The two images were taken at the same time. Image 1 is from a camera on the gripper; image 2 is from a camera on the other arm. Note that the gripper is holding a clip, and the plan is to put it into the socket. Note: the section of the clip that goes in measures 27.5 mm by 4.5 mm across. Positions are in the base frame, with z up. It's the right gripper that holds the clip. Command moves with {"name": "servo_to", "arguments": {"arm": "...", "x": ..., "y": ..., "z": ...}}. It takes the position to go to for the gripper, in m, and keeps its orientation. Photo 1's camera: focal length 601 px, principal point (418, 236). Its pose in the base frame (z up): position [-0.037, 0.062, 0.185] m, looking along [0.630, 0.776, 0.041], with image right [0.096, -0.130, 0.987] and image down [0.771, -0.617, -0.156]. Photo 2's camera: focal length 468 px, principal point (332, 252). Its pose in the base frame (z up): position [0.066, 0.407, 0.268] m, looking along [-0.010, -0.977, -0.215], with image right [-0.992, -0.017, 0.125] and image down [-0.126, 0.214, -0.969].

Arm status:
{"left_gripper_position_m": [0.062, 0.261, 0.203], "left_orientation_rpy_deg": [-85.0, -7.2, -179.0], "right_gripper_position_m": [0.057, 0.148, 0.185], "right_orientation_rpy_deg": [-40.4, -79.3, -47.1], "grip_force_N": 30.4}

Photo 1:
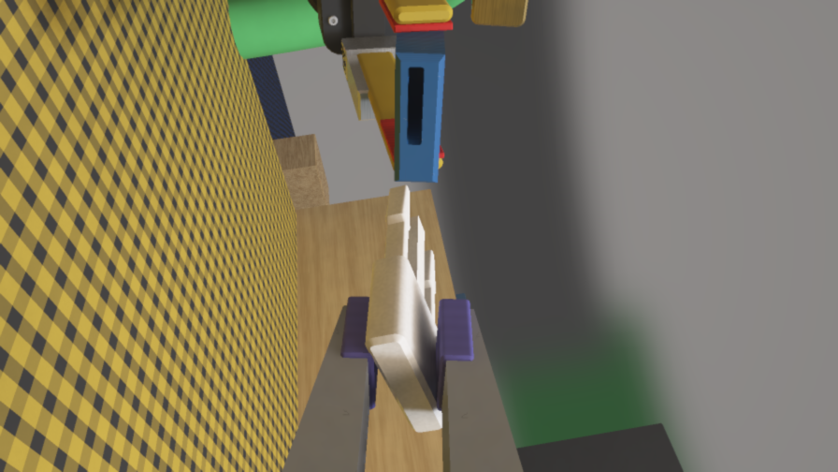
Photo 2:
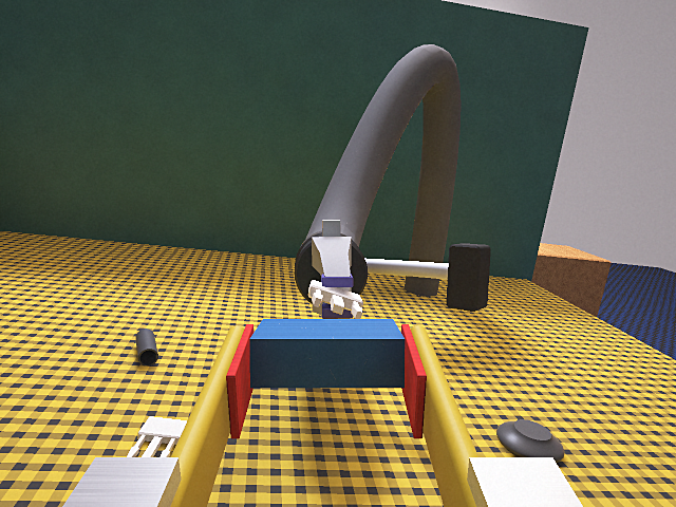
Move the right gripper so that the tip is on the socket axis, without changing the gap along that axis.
{"name": "servo_to", "arguments": {"arm": "right", "x": 0.055, "y": 0.148, "z": 0.185}}
